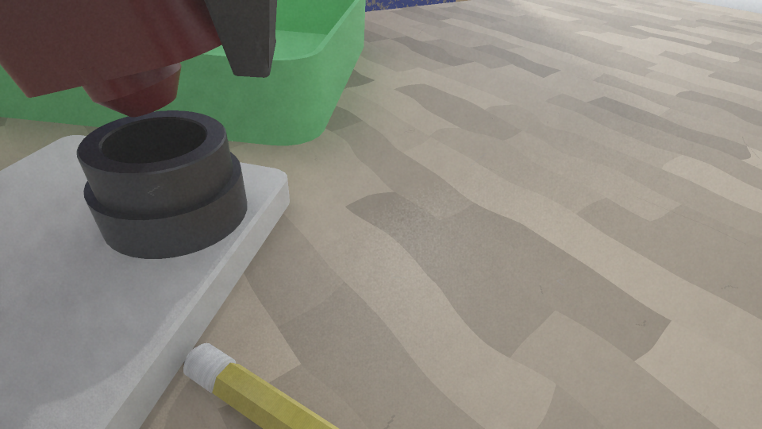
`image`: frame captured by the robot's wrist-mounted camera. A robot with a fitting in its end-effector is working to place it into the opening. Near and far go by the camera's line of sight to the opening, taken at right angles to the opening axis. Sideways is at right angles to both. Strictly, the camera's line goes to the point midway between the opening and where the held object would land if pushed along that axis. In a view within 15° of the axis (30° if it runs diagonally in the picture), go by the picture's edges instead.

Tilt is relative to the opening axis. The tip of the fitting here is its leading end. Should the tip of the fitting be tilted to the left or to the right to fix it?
The tip should be tilted to the left.
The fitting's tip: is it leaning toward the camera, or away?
toward
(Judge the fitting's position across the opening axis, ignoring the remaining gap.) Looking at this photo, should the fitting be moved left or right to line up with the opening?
It should be moved left.
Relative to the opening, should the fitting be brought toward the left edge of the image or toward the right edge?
It should be brought toward the left edge.
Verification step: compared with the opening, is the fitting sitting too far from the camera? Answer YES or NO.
YES
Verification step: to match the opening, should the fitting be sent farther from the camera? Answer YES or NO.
NO
